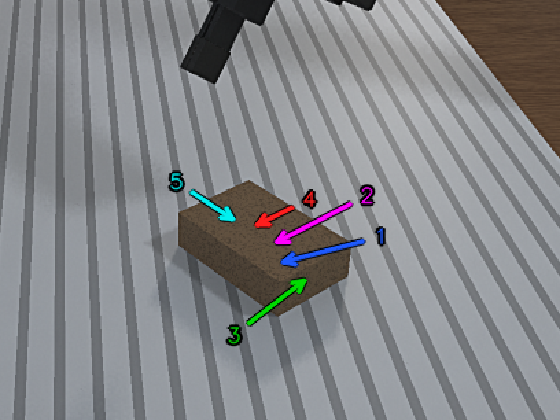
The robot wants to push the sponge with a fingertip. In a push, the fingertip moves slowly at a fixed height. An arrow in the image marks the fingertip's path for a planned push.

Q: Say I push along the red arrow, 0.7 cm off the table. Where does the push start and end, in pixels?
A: From (292, 207) to (257, 224)

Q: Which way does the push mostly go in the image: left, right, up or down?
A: left

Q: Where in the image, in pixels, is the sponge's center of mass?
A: (262, 244)

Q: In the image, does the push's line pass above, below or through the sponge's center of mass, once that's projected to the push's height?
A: Above it

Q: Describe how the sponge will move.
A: It slides, and turns counterclockwise by about 15° (seen from above).
